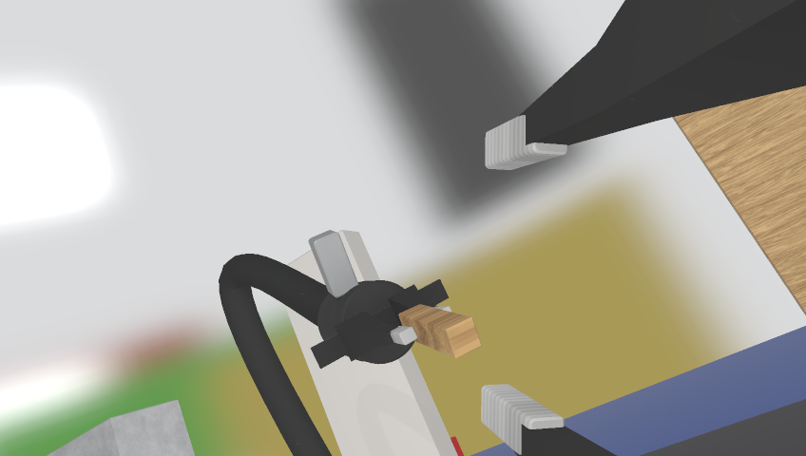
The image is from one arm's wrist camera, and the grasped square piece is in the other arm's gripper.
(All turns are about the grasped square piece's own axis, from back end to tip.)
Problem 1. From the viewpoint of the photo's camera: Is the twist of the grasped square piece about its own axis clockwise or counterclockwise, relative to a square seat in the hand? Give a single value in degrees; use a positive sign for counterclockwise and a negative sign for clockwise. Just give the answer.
-4
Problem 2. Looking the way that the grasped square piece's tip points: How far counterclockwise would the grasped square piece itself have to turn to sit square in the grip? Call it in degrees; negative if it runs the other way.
-4
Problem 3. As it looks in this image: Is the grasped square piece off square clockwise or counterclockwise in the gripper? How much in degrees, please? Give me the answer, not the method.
Clockwise, 4 degrees
